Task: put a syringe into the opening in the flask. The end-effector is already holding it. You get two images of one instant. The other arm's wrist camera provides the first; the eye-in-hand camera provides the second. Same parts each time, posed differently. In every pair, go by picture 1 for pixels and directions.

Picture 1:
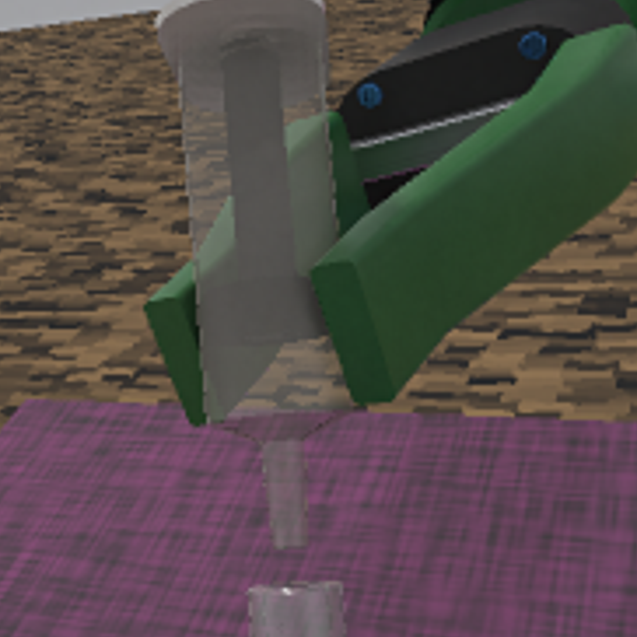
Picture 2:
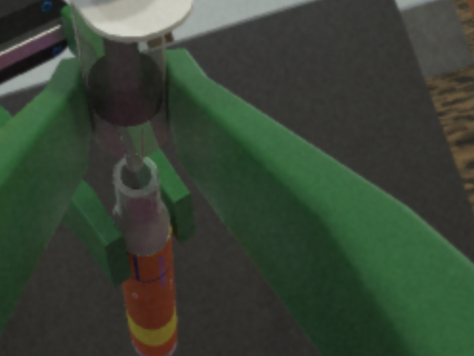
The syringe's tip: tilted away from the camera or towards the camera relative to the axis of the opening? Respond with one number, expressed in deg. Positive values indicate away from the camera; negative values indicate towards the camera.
0
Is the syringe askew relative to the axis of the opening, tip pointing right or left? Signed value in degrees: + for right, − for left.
0
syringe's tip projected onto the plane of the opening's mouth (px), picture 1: (294, 585)

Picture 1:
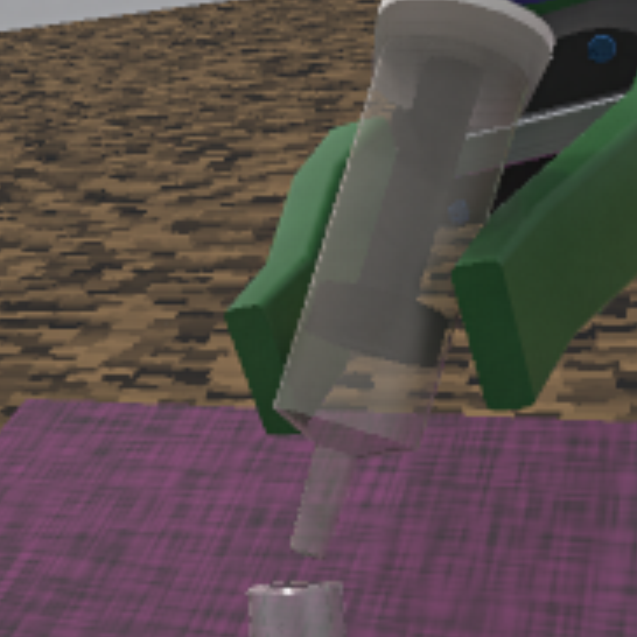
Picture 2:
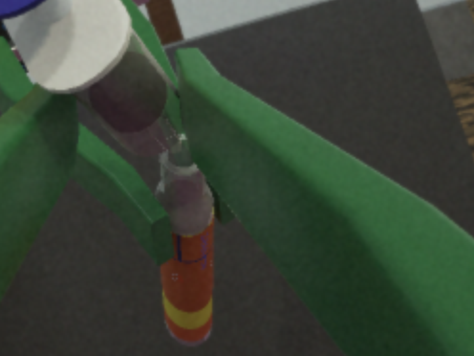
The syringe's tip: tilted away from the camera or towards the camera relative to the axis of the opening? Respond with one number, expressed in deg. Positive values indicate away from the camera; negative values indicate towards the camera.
2
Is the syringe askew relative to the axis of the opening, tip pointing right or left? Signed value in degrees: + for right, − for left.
-22
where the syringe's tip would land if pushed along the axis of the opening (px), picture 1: (309, 585)

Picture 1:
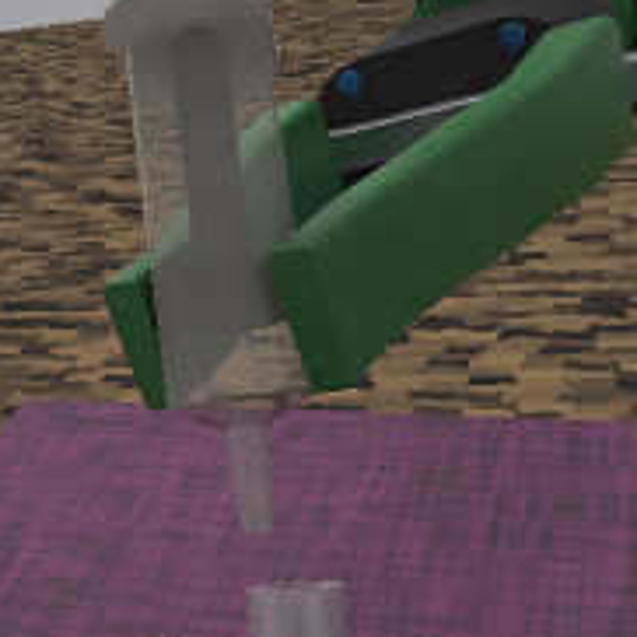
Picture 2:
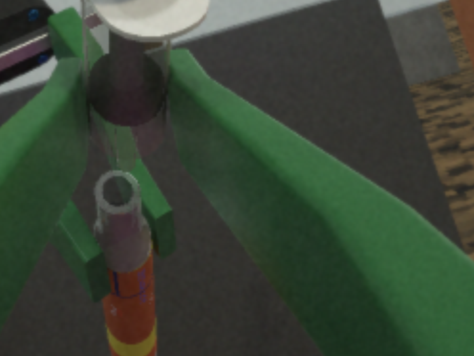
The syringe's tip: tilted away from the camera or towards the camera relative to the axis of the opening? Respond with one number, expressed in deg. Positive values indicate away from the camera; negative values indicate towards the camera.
-1
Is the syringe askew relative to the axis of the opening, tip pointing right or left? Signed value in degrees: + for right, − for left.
3
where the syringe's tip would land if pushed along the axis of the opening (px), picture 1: (263, 588)

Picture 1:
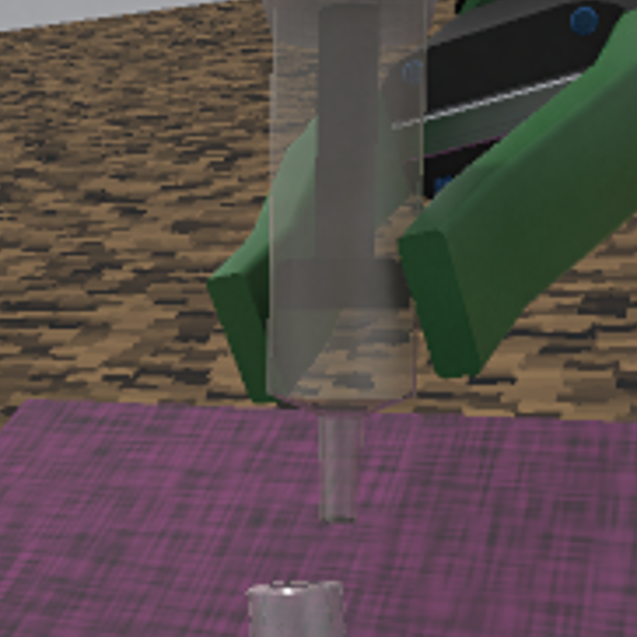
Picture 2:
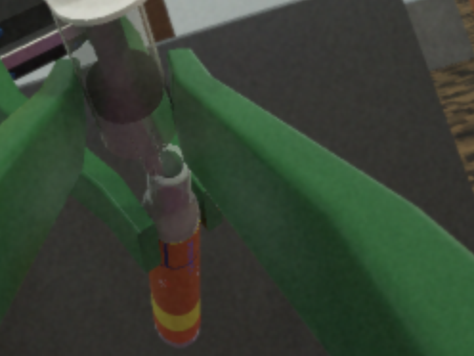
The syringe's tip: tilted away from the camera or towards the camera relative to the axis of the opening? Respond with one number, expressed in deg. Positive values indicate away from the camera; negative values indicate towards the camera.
9
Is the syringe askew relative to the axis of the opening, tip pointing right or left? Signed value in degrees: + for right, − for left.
-6
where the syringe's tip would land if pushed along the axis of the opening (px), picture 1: (343, 579)

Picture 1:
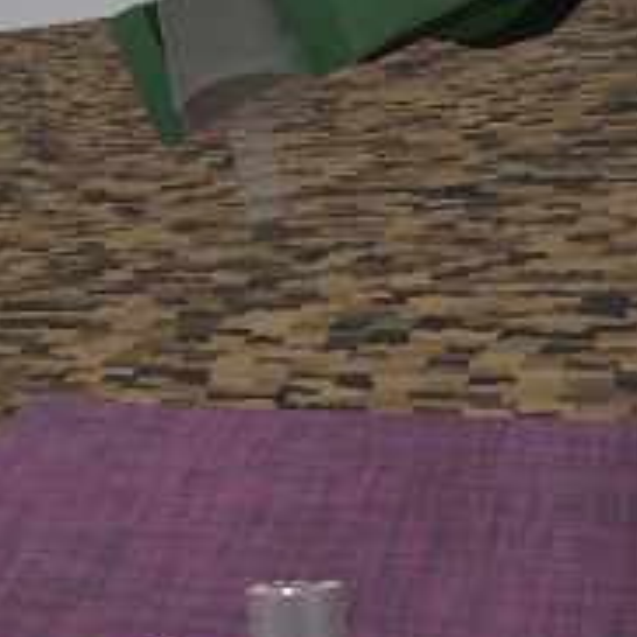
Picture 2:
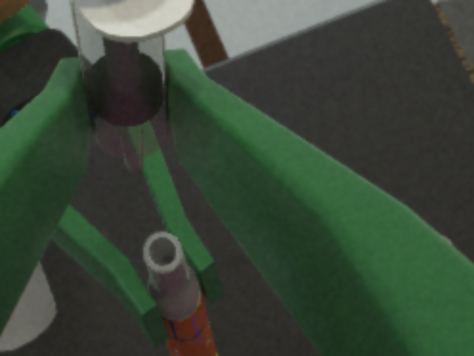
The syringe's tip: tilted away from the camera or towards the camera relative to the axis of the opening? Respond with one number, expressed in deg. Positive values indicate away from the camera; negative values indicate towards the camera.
-4
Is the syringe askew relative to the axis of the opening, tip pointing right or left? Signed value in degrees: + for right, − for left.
5
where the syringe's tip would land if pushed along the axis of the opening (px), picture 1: (299, 584)
